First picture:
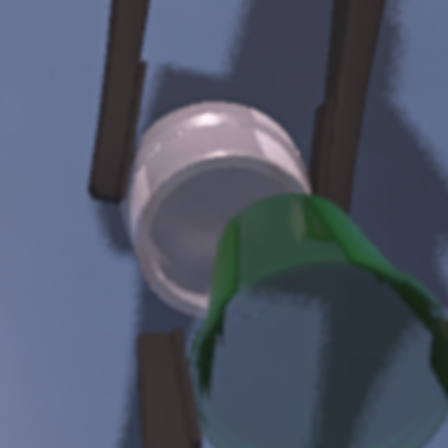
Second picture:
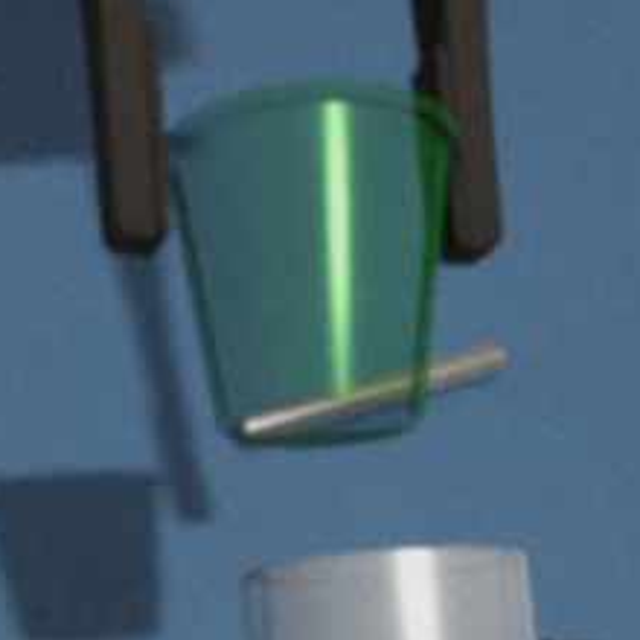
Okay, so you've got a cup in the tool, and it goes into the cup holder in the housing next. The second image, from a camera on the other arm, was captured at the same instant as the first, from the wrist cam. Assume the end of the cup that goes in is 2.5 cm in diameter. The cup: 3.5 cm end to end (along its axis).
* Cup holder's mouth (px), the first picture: (227, 239)
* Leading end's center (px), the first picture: (288, 259)
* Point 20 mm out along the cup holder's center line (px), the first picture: (243, 291)
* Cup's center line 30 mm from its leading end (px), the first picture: (317, 359)
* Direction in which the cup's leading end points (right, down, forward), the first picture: [0.00, -0.38, 0.92]
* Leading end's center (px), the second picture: (320, 423)
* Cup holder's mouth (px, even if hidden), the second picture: (379, 566)
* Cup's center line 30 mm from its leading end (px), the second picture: (306, 194)
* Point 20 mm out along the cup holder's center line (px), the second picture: (365, 408)
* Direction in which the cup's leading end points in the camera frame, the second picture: [0.02, 0.97, -0.24]
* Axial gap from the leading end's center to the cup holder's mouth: 17.0 mm
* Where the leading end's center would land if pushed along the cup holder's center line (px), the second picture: (332, 563)
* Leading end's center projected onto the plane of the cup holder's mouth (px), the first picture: (271, 217)

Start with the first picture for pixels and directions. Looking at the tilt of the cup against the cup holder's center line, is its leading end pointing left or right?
Right

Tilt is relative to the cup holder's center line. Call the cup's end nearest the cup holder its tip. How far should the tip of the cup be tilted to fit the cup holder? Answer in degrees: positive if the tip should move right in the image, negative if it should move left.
-2.6°

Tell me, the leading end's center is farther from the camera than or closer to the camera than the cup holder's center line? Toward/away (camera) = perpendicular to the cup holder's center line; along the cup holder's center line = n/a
Closer

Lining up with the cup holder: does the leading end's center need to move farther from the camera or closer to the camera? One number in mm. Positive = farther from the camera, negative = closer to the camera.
1.5

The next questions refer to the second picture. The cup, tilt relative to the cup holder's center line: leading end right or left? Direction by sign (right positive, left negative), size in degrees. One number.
-1.4
